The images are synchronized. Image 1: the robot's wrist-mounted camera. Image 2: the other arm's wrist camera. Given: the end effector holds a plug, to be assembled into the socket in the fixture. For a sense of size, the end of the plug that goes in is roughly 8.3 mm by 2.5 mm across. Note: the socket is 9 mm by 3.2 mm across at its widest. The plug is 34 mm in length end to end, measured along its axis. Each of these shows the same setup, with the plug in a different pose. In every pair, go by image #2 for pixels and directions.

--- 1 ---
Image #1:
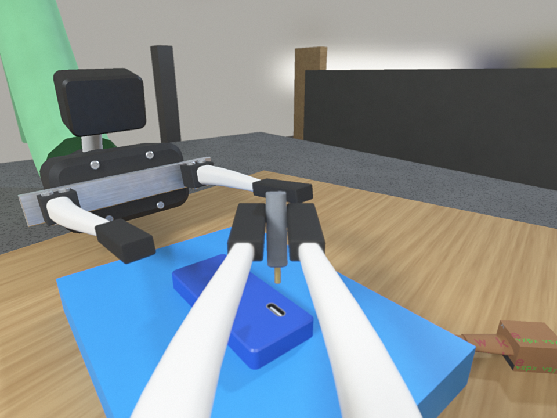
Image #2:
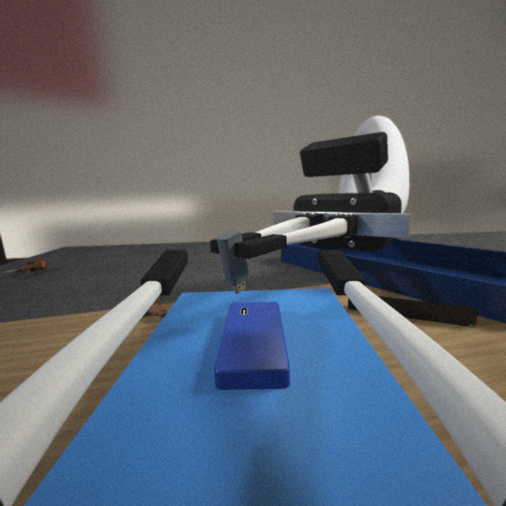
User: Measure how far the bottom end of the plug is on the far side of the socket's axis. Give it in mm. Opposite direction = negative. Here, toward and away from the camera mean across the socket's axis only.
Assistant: -0.2

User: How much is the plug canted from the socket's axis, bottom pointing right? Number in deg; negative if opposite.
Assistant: 8

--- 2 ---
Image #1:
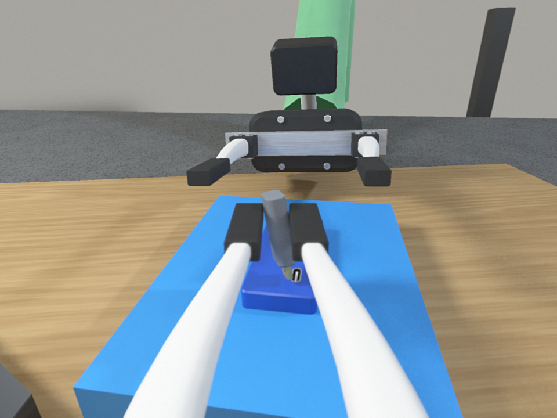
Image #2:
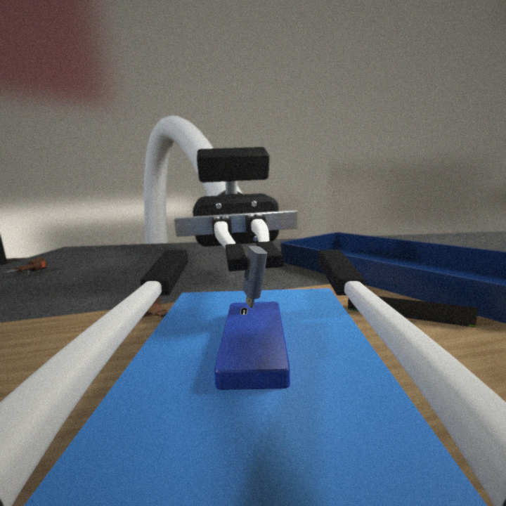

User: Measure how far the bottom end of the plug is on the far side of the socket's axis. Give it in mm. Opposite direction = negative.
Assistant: 3.9

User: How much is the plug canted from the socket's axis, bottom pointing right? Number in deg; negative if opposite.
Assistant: -10
